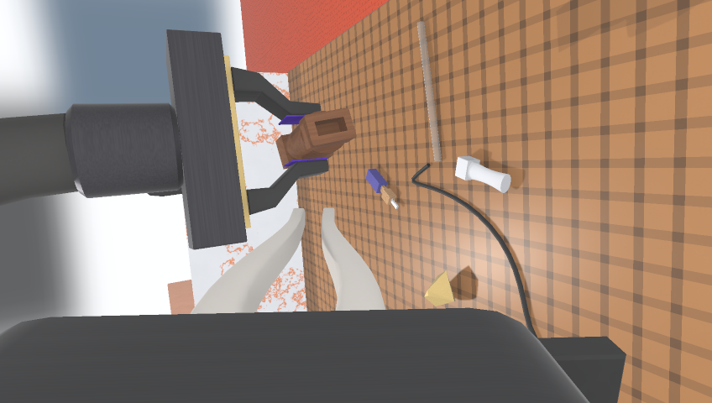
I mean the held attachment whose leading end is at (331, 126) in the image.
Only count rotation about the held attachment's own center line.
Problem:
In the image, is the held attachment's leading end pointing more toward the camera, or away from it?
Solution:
Toward
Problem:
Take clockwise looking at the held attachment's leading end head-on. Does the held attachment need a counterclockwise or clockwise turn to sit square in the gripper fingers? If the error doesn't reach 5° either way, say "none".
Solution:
Clockwise
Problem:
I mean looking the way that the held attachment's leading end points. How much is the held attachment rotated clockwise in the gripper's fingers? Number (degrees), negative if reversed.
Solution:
8
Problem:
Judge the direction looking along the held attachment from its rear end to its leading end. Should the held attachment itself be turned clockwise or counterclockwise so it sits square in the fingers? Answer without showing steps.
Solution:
Counterclockwise
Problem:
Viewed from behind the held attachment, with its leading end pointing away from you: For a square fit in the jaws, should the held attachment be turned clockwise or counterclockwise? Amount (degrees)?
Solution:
8° counterclockwise
